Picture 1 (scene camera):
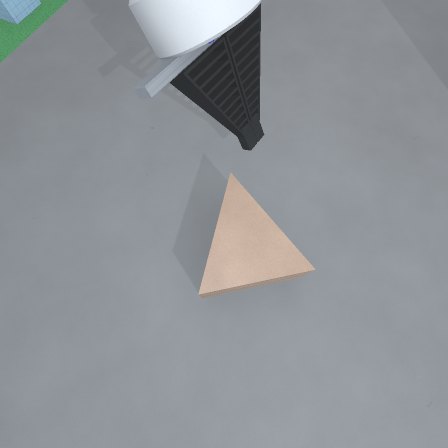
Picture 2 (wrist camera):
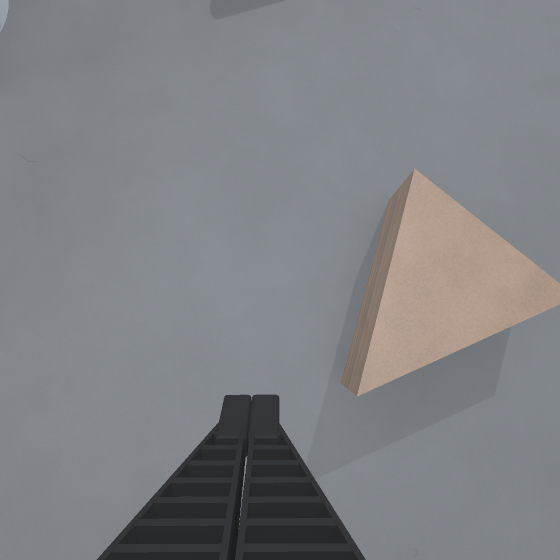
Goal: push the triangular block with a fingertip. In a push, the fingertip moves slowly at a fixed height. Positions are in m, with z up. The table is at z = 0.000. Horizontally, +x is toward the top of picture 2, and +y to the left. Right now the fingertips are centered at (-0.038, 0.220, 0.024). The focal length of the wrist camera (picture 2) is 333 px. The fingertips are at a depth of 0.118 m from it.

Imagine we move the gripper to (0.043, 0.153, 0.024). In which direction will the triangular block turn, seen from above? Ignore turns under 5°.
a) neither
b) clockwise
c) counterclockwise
b
